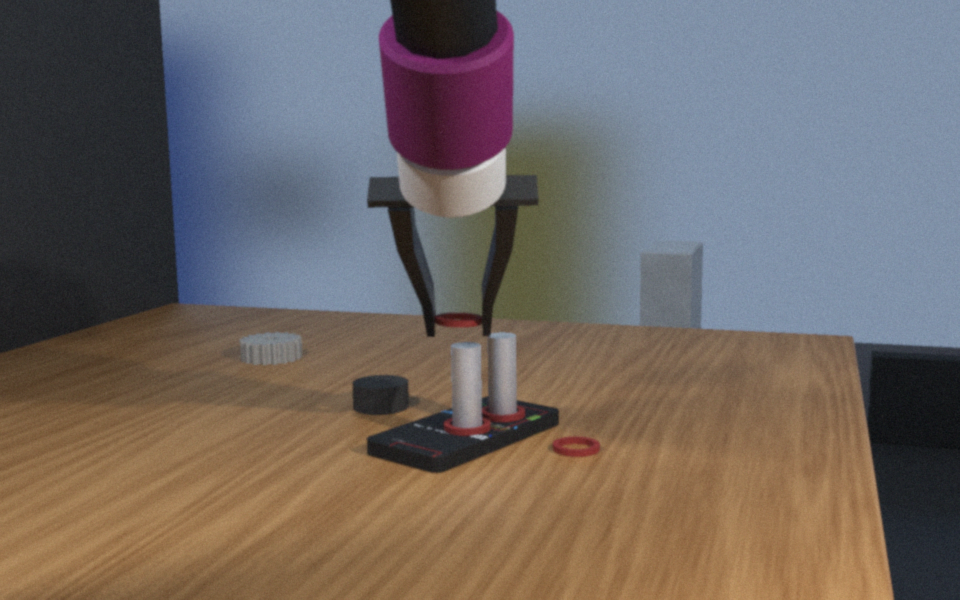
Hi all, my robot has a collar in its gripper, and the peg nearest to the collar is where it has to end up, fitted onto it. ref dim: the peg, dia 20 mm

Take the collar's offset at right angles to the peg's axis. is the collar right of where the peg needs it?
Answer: no
